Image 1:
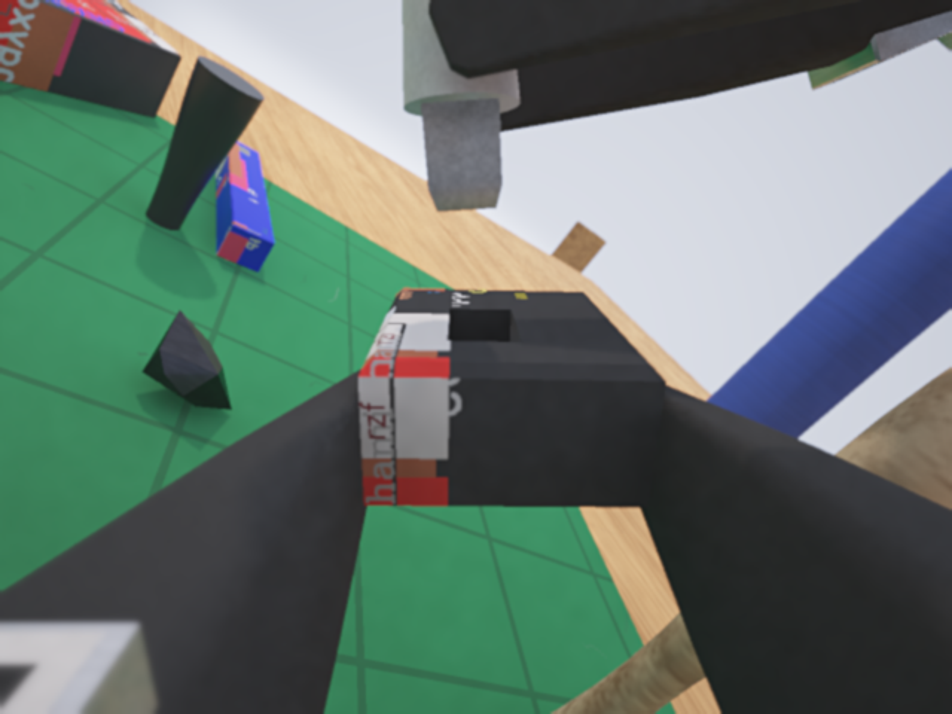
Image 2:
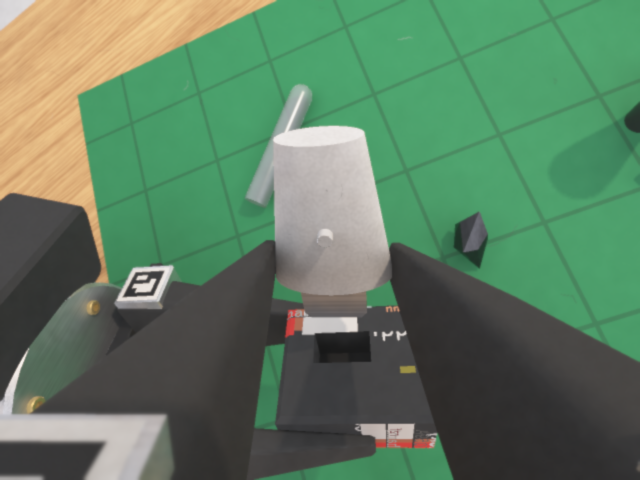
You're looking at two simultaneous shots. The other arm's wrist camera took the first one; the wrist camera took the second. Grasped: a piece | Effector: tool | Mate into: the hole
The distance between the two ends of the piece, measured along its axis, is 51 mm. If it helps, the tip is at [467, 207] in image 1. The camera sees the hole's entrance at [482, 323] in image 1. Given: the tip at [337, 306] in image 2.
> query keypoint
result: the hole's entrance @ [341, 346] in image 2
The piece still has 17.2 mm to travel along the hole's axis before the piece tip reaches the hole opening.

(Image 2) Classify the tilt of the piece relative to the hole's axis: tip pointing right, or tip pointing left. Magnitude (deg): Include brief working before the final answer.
Tip at [337, 306]
50 mm back along its center line: [318, 139]
If it were straight, that would be at [311, 149]
The difference has a component of 8.7 px right
At about 5.13 px/mm, that's 8.7 / 5.13 = 1.7 mm
Its tail end leans asin(1.7 / 50) = 2° that way, so its tip points left
So: left, 2°
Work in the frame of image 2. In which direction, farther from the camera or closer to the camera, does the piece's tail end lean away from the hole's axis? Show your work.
If it were straight, the piece would be seen about 37° from end-on
It's seen about 41° from end-on
Its tail end leans 41 - 37 = 4° farther from the camera, so its tip points closer to the camera
So: farther
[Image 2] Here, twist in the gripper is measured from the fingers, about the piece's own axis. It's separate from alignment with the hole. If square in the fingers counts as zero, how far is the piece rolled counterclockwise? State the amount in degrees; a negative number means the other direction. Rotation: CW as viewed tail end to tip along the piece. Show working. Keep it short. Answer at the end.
Across its tip, its midline runs from [313, 306] to [361, 306]
Square in the fingers, that would run from [313, 308] to [361, 304]
So it's rolled about 6° clockwise
So: -6
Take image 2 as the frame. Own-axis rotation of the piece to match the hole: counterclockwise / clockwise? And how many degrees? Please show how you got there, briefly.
Across its tip, its midline runs from [313, 306] to [361, 306]
Matched to the hole, that would run from [313, 307] to [361, 305]
So it's rolled about 2° clockwise
So: counterclockwise, 2°
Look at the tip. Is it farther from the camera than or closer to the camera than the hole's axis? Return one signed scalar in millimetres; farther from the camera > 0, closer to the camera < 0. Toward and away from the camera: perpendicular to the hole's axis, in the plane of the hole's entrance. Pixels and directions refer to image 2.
+2.5
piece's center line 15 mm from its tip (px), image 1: [461, 92]
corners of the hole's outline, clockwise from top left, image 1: [449, 308], [511, 309], [522, 342], [446, 340]
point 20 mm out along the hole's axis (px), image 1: [486, 187]
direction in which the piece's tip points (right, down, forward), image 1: [0.06, 0.95, 0.31]
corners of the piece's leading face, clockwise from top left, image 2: [314, 296], [361, 295], [361, 317], [312, 317]
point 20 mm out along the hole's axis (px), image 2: [335, 308]
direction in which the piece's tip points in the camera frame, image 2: [0.11, 0.78, 0.62]
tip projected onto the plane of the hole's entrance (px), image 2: [342, 339]
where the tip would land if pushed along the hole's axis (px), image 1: [465, 323]
